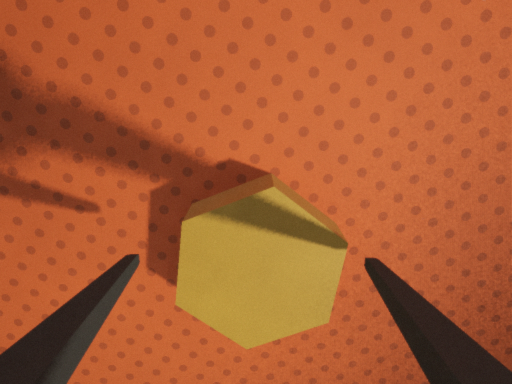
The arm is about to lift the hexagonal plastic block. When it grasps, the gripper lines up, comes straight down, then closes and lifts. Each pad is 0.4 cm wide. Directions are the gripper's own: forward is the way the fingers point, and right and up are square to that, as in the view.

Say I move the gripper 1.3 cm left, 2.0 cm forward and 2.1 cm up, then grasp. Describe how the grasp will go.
A finger catches its edge, and pushes it aside.

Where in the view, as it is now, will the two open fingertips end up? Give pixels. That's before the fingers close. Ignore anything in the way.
(119, 187) and (322, 190)
